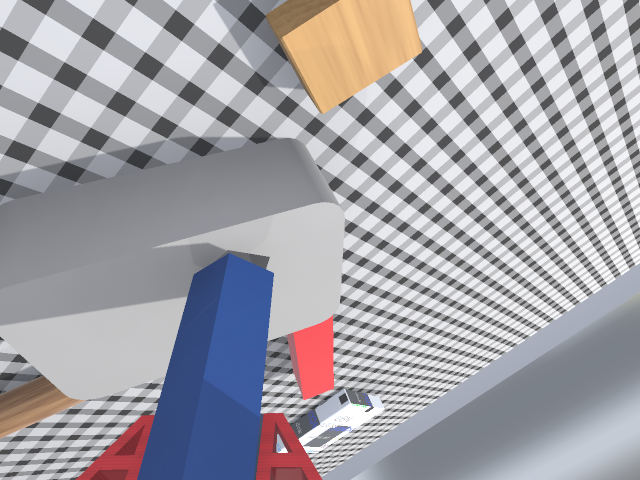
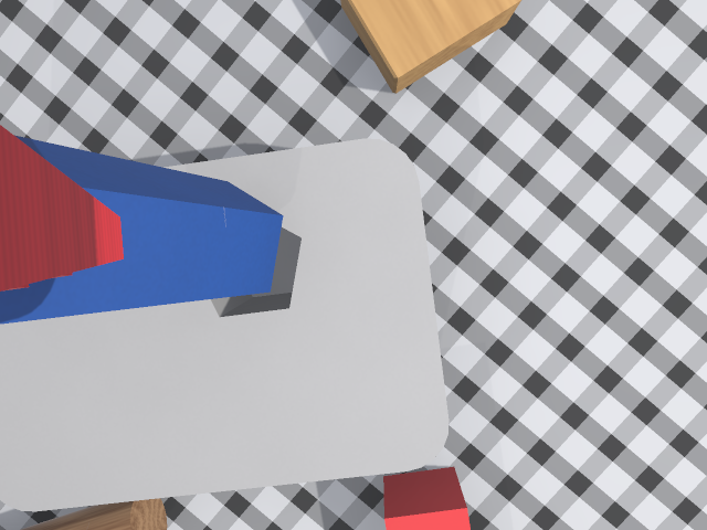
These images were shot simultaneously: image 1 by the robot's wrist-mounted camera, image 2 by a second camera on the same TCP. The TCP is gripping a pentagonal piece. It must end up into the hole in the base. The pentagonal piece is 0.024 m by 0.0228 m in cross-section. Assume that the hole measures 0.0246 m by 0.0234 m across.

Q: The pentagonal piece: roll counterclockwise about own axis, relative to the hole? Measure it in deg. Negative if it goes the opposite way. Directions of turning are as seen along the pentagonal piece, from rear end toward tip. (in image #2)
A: 0
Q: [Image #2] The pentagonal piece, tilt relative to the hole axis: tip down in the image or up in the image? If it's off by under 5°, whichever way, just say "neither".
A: Down
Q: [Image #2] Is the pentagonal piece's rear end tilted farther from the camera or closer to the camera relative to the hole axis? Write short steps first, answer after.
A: If it were straight, the pentagonal piece would be seen about 16° from end-on
It's seen about 37° from end-on
Its rear end leans 37 - 16 = 21° farther from the camera, so its tip points closer to the camera
Answer: Farther
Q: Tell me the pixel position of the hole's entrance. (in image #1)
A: [234, 275]
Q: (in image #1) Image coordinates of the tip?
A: [236, 279]
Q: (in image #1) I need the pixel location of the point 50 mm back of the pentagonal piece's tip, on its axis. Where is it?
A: [206, 448]
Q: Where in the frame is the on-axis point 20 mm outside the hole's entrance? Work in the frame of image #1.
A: [250, 327]
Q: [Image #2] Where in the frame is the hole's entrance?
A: [247, 264]
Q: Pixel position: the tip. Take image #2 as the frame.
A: [237, 244]
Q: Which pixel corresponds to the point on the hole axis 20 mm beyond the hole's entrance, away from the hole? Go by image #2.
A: [216, 274]
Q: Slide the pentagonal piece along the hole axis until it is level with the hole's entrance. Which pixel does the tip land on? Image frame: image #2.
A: [244, 243]
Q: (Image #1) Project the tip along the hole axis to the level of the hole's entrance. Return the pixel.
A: [232, 266]
